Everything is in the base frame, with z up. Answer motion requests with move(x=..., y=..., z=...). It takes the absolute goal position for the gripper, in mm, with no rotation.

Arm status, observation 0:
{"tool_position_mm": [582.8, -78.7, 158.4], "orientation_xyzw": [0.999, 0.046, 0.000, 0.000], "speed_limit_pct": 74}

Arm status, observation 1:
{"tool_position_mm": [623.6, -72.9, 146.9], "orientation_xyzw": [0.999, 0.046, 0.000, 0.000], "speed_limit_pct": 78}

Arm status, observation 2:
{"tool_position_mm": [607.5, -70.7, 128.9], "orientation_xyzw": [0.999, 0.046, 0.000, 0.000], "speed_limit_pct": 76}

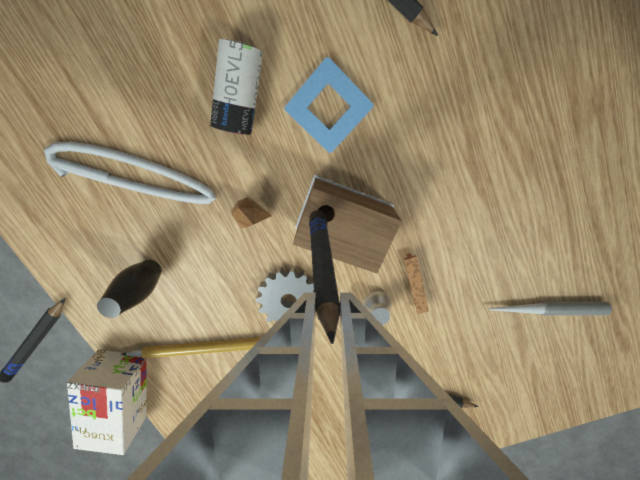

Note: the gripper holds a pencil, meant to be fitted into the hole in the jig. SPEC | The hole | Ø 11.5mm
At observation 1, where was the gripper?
[623.6, -72.9, 146.9]
